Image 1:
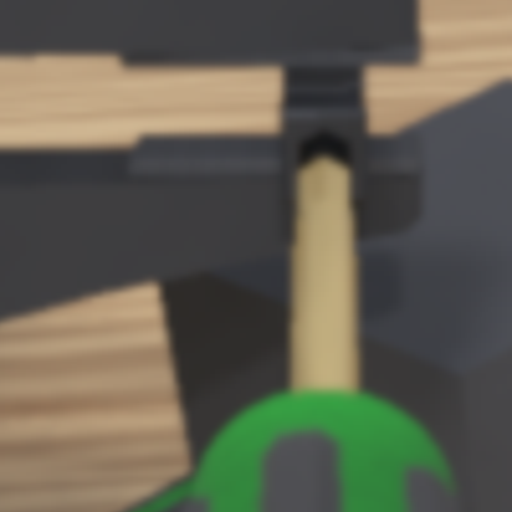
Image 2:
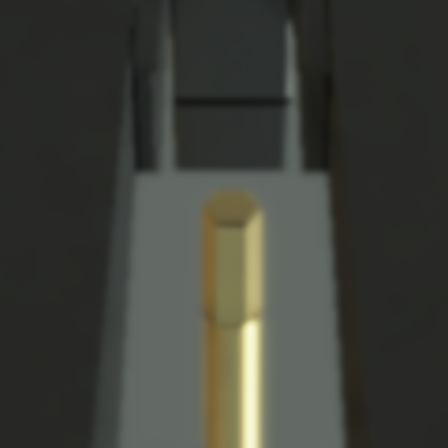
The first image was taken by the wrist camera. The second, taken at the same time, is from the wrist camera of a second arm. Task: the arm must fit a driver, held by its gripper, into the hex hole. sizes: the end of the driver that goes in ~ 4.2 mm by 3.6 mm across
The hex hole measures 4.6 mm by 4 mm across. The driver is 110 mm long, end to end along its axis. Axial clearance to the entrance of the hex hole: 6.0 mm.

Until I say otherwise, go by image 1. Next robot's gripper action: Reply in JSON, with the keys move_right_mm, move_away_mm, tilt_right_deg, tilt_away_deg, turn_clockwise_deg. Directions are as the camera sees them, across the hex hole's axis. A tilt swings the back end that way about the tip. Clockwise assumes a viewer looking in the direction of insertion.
{"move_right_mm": 0.0, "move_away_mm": 0.0, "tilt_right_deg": 0, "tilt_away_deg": 0, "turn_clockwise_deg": 0}
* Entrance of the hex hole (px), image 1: (324, 159)
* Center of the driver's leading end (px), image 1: (325, 183)
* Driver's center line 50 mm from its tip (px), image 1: (324, 460)
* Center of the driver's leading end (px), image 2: (231, 205)
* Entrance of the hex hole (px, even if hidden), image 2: (231, 140)
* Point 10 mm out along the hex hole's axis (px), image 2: (231, 247)
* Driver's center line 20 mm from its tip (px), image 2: (231, 398)
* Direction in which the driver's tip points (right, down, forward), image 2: [0.00, -0.82, -0.58]
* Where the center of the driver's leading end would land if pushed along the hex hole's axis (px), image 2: (231, 140)
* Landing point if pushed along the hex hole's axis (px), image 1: (325, 158)
